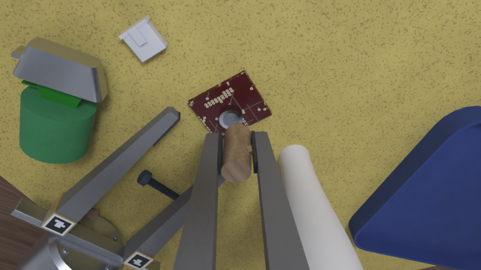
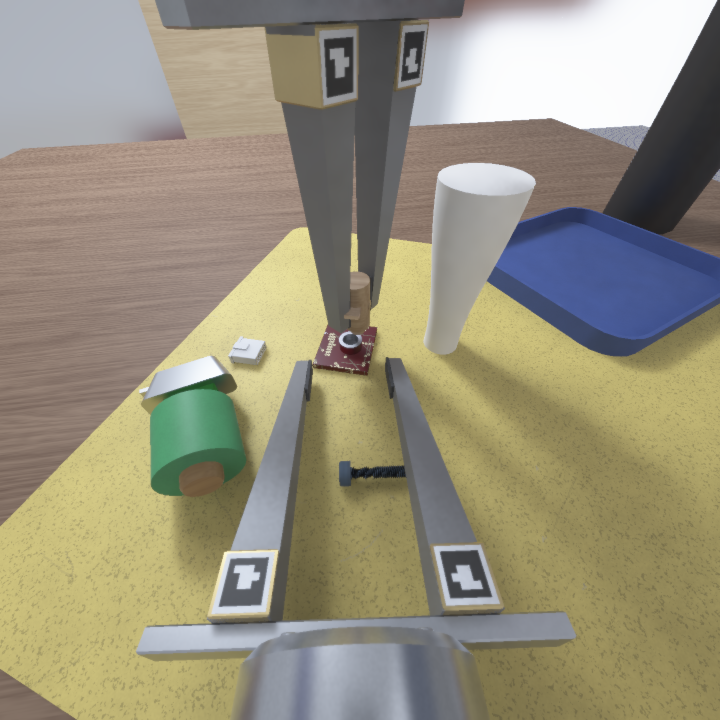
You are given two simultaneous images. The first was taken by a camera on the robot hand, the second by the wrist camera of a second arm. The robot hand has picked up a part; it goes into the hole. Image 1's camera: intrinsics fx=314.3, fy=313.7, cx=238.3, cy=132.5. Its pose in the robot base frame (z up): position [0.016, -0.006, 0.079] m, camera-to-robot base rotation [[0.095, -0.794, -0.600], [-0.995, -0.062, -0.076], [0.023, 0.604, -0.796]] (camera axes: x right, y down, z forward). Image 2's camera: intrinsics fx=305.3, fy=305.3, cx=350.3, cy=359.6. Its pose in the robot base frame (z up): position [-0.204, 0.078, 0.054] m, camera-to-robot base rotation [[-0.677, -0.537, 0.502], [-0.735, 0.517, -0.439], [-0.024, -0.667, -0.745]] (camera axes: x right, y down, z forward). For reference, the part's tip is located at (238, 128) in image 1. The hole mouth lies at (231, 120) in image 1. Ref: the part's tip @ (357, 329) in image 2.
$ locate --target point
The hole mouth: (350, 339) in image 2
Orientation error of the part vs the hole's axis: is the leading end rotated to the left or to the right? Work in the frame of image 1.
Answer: Right

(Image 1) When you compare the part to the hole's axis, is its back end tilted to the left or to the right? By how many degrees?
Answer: 3.0° left

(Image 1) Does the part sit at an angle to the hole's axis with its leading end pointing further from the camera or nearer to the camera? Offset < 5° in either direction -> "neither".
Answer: neither

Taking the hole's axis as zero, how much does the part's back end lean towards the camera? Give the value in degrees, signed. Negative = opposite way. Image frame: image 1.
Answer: -0.1

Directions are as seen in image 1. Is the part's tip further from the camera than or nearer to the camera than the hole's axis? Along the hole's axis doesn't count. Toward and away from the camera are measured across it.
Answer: Further

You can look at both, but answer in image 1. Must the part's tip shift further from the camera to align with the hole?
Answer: No
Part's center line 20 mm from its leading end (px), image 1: (237, 149)
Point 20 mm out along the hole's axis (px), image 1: (231, 139)
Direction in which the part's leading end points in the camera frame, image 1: [0.03, -0.61, 0.80]
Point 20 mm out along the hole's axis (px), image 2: (349, 315)
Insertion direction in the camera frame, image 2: [0.02, 0.67, 0.75]
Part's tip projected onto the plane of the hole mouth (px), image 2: (357, 337)
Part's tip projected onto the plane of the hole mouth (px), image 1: (238, 122)
